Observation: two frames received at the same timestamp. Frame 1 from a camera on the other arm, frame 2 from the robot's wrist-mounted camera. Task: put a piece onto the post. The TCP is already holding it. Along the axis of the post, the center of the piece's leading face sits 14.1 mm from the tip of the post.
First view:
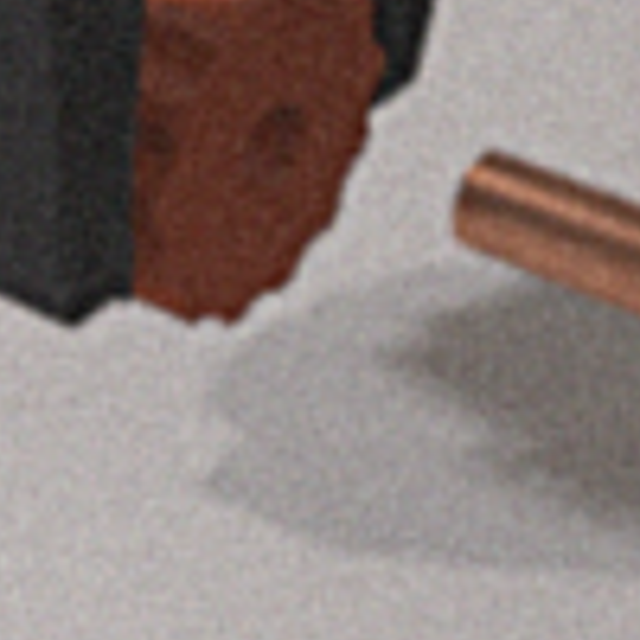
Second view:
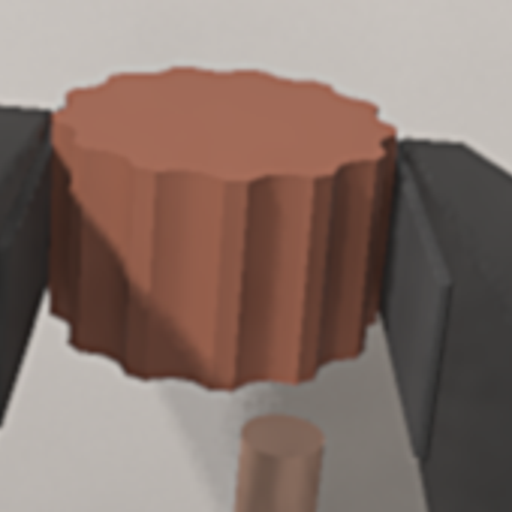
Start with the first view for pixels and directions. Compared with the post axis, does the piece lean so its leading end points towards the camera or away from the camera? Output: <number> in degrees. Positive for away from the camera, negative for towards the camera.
3

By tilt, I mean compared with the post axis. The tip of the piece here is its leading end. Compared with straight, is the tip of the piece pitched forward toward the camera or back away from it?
The tip is pitched back away from the camera.
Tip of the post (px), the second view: (282,435)
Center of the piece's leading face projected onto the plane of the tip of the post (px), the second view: (201,445)

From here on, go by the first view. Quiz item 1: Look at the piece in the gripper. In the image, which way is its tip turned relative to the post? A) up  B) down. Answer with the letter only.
B
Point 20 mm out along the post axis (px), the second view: (303,238)
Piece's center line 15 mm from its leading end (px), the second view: (224,150)

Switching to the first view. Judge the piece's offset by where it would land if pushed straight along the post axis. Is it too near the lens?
Yes

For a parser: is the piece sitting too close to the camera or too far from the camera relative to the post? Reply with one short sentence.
It is too close to the camera.
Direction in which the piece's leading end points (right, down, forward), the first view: [0.82, 0.40, -0.40]
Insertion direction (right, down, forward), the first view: [0.81, 0.37, -0.46]
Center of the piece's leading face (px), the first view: (272,151)
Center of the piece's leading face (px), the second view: (214,305)
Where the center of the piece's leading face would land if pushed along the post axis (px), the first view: (422,209)
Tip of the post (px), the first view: (480,198)
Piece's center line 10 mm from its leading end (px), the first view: (169,107)
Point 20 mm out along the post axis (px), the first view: (273,119)
